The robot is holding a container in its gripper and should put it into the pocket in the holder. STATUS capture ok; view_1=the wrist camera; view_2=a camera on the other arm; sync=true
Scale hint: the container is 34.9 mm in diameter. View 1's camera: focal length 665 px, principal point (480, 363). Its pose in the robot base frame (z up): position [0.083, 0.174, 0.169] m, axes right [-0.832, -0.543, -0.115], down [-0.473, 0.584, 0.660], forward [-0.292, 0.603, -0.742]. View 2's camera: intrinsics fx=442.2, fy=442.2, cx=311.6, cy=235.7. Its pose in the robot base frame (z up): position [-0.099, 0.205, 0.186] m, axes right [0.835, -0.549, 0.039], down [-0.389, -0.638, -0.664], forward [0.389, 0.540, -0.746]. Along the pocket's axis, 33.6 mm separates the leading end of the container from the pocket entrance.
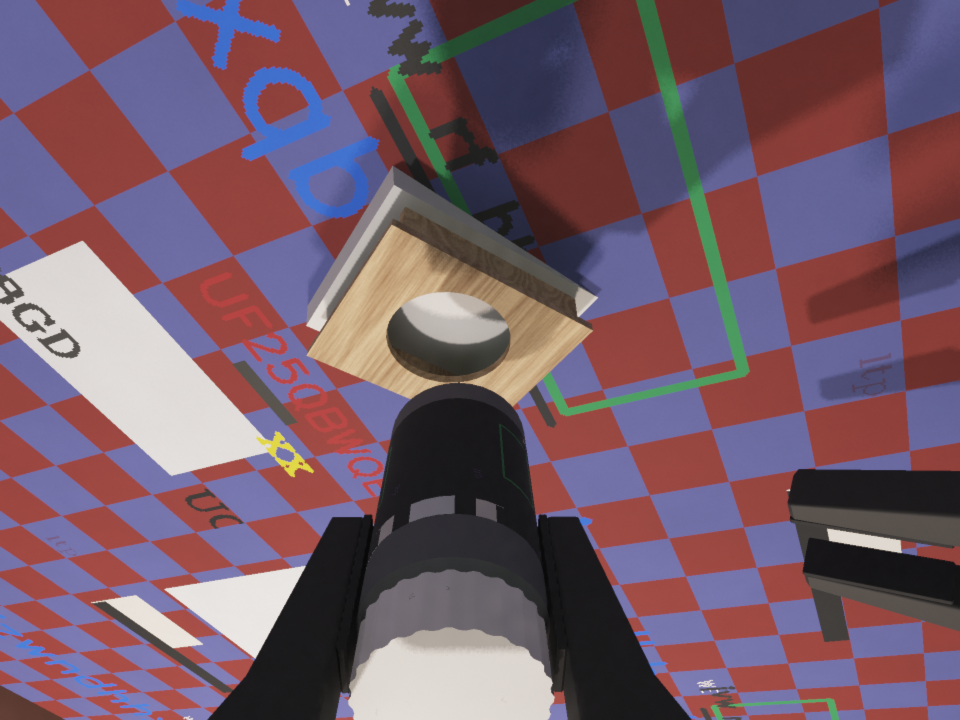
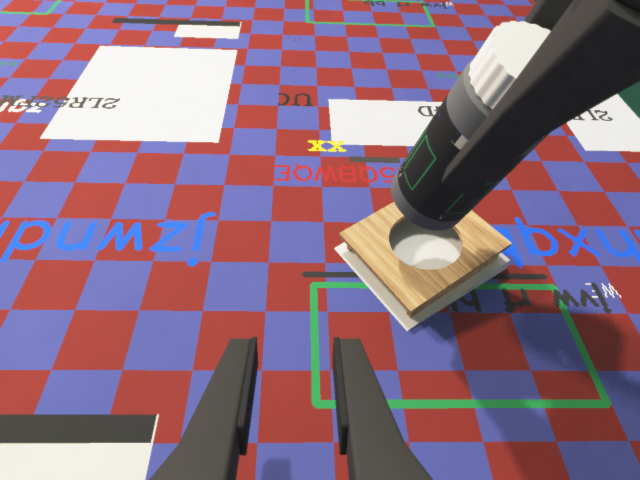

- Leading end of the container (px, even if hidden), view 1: (458, 436)
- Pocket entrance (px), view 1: (448, 340)
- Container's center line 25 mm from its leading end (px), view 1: (456, 496)
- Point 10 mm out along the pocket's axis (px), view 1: (446, 364)
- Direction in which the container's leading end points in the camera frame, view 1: [-0.02, -0.45, 0.89]
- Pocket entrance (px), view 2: (425, 239)
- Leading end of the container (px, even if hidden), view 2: (426, 198)
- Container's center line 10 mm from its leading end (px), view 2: (436, 186)
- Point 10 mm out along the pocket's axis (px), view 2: (428, 227)
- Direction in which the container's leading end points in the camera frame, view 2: [-0.22, 0.47, 0.86]
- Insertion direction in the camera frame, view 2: [0.06, 0.61, 0.79]
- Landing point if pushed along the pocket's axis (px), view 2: (416, 243)
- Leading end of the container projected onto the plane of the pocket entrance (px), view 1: (462, 348)

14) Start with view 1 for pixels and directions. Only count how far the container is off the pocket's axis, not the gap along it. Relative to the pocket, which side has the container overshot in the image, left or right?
Right

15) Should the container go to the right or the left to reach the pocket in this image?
The left

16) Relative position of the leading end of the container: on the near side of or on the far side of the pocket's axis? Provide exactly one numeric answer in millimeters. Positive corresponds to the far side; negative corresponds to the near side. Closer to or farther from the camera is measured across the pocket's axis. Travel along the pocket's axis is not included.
+3

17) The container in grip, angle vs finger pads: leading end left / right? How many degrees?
0°

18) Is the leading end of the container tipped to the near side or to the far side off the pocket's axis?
Far side

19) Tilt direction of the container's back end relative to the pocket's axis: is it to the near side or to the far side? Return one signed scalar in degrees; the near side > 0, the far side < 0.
+19

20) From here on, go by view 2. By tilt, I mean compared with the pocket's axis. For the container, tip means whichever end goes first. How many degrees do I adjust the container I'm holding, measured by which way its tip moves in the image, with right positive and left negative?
18°

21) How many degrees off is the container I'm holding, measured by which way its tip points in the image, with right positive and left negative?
-18°

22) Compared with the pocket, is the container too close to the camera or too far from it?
Too close

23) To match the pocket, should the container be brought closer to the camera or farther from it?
Farther
